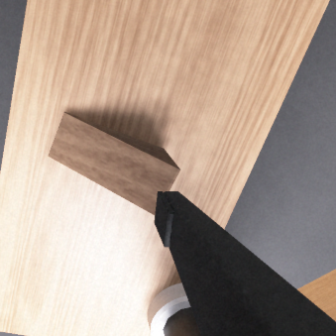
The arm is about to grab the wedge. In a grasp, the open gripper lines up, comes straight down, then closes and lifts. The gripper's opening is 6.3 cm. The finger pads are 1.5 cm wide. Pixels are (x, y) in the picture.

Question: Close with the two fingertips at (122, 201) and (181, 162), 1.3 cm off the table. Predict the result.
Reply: It slips out as the fingers close.
